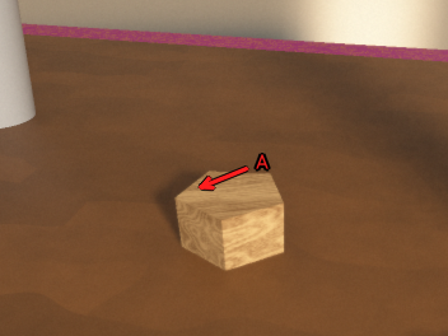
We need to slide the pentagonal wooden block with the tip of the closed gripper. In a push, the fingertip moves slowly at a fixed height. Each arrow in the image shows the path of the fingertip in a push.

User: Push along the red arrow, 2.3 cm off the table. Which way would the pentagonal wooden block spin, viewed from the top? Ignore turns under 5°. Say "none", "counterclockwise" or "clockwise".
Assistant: counterclockwise
